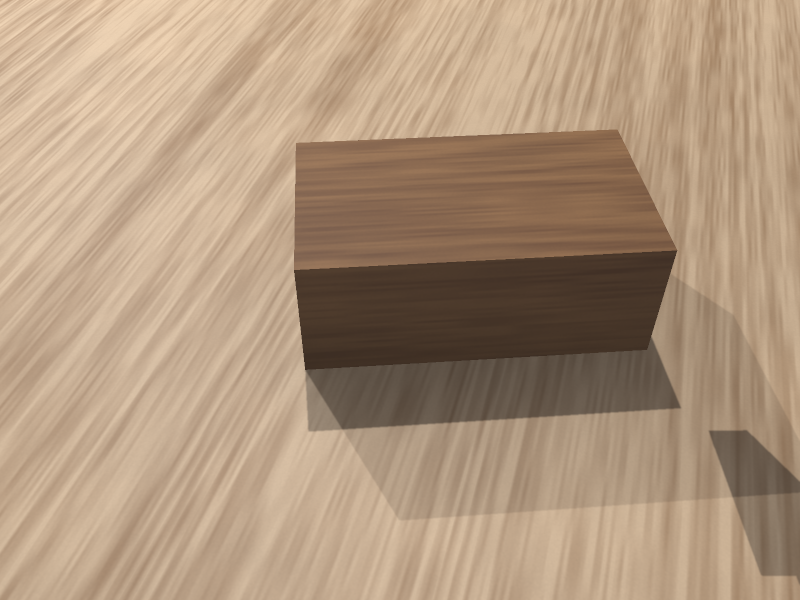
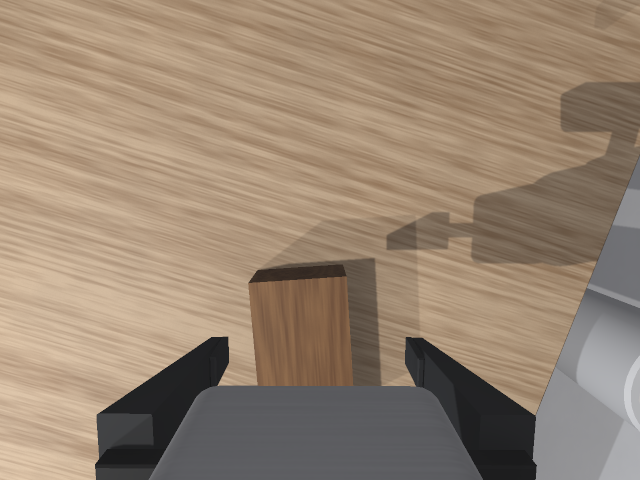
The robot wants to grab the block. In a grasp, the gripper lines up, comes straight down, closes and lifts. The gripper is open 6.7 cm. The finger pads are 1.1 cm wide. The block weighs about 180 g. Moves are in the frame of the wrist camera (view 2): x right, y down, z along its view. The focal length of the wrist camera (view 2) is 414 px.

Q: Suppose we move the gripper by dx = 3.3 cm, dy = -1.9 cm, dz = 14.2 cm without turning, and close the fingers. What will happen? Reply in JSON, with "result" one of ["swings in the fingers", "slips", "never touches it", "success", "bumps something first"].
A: {"result": "bumps something first"}

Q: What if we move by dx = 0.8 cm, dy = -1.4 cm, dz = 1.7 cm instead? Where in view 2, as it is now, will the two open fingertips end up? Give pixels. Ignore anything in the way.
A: [257, 306] and [416, 307]

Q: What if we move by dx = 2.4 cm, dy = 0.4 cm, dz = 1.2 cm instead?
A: [293, 352] and [457, 352]

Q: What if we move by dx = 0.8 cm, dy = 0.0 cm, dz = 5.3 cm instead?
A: [268, 322] and [400, 322]

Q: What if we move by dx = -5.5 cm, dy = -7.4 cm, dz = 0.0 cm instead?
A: [83, 155] and [259, 156]
